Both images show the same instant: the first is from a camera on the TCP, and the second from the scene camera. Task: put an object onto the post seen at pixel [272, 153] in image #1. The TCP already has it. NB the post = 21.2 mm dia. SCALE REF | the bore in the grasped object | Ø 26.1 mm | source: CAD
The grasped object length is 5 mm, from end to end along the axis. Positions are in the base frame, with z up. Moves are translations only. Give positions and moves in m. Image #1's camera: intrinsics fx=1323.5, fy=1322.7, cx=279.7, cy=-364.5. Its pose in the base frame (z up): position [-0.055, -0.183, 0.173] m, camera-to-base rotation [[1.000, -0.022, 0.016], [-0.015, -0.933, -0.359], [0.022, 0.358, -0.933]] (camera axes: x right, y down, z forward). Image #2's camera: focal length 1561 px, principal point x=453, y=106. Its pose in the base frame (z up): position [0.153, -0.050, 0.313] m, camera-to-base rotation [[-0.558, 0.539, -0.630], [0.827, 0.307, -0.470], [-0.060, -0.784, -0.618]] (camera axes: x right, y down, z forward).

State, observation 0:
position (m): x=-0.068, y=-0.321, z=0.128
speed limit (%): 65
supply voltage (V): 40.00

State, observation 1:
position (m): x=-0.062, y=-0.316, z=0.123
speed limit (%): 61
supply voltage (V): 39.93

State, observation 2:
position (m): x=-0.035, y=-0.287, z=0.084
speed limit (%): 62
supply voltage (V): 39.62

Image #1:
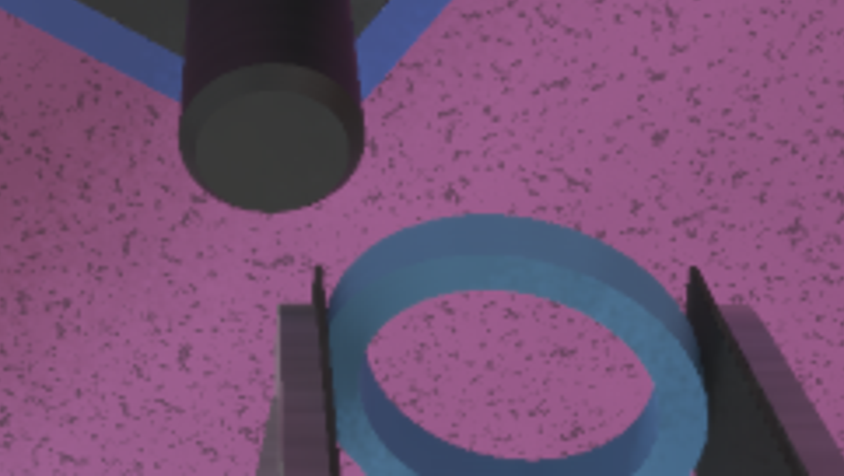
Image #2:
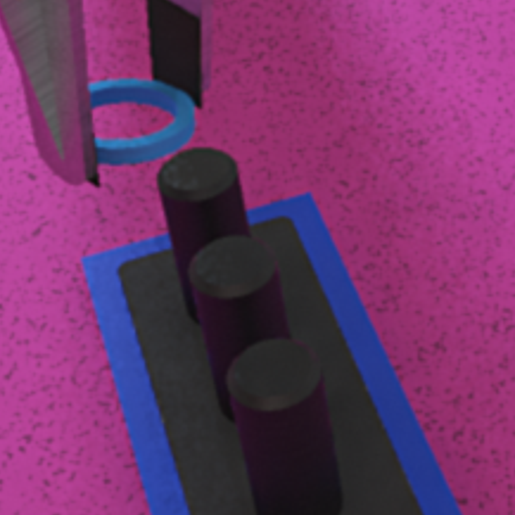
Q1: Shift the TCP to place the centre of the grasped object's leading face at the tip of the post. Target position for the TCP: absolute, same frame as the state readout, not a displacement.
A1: x=-0.056, y=-0.289, z=0.056

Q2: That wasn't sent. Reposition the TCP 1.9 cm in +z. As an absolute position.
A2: x=-0.035, y=-0.287, z=0.103
